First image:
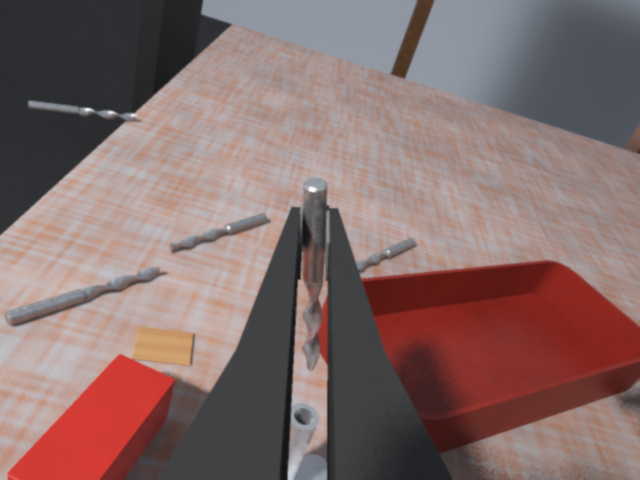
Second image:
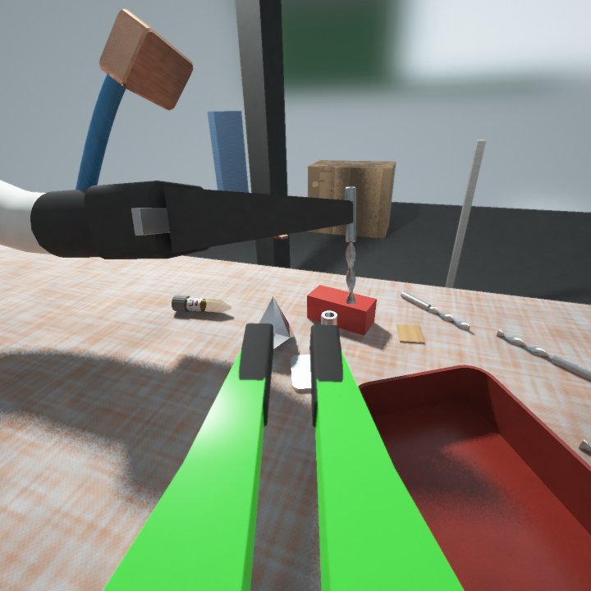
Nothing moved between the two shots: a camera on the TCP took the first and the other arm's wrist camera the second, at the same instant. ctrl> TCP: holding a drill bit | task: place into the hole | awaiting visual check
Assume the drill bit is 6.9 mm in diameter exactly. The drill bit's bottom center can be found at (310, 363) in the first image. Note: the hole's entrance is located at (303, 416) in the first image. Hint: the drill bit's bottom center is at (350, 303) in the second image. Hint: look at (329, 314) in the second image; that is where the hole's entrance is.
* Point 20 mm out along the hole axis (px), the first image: (319, 379)
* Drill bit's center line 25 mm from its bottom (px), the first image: (311, 316)
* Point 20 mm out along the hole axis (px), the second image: (330, 290)
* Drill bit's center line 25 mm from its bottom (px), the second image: (350, 268)
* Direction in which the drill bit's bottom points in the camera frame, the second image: [0.04, 0.97, 0.23]
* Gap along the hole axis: 11 mm
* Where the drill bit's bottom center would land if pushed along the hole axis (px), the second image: (350, 316)
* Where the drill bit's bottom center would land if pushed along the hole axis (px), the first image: (302, 383)
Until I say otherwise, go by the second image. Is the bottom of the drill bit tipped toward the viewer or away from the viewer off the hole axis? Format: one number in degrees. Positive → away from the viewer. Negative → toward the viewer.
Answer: -15
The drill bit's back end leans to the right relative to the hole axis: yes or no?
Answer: No
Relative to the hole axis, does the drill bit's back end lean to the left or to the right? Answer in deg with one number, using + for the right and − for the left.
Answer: -3
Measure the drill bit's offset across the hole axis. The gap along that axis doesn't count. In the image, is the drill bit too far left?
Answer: No
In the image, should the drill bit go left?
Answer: Yes
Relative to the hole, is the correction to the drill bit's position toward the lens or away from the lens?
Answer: Away from the lens
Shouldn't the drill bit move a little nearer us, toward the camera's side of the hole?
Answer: No
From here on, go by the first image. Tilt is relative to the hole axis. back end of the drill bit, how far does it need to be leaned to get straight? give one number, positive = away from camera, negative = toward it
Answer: +9°
